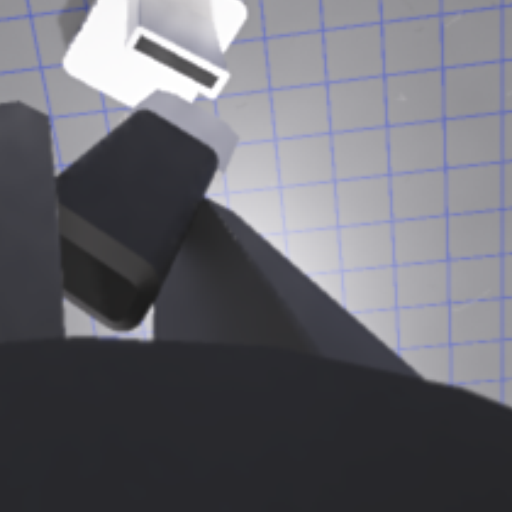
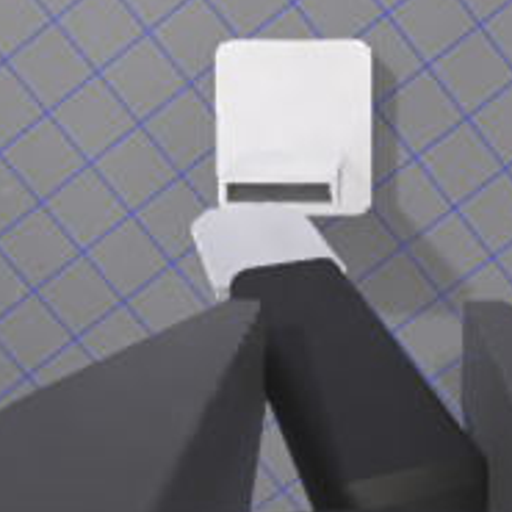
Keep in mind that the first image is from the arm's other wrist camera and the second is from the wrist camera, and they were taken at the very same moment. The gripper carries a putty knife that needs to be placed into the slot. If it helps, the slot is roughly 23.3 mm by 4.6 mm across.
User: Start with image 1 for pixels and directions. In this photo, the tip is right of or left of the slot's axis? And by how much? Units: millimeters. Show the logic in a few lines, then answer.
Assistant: Tip at (200, 109), slot at (176, 62)
Gap along the axis ≈ 19.2 mm
Pushed straight in, it lands at (195, 75)
Its miss has a component of 16.8 px right
Scale that way ≈ 3.99 px/mm
Offset = 16.8 / 3.99 = 4.2 mm
So: 4.2 mm right

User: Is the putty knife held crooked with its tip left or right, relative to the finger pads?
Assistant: Right

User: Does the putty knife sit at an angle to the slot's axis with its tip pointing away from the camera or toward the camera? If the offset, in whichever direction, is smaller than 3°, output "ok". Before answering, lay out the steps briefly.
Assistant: Tip at (200, 109)
50 mm back along its center line: (157, 164)
If it were straight, that would be at (221, 244)
The difference has a component of 75.6 px toward the camera
At about 5.23 px/mm, that's 75.6 / 5.23 = 14.5 mm
Its back end leans asin(14.5 / 50) = 17° that way, so its tip points away from the camera
So: Away

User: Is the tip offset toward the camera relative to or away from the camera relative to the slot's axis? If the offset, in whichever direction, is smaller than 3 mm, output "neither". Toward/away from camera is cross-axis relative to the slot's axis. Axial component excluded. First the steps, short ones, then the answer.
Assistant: Image 1: tip at (200, 109), slot at (176, 62)
Image 2: tip at (239, 208), slot at (278, 193)
Let g be the gap along the axis, d the offset away from image 1's camera, and s the offset to the right in image 1
s ≈ 4.2 mm
In image 1 it looks 11.2 mm out along the axis: 0.39 g + 0.92 d - 0.03 s = 11.2
In image 2 it looks 6.1 mm out along the axis: 0.22 g - 0.43 d + 0.88 s = 6.1
Solving: g = 19.1 mm, d = 4.2 mm
So: Away

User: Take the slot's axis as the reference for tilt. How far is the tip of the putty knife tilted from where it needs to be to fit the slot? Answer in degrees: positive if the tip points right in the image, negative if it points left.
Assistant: +10°

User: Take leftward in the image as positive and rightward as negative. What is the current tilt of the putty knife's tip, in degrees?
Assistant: -10°
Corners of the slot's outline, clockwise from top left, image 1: (140, 33), (221, 76), (211, 91), (131, 48)
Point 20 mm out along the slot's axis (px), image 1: (180, 97)
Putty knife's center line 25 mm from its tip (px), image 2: (266, 254)
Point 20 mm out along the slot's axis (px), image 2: (268, 213)
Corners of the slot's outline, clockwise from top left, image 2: (225, 182), (331, 182), (331, 203), (226, 203)
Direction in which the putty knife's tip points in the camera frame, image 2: [-0.32, -0.25, 0.92]
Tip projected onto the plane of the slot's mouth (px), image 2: (252, 189)

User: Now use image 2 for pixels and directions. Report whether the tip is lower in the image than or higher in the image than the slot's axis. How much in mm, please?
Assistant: 0.7 mm higher

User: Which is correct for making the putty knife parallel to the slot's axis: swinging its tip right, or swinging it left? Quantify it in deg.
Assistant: 18° right

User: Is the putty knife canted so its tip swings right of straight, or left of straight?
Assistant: Left
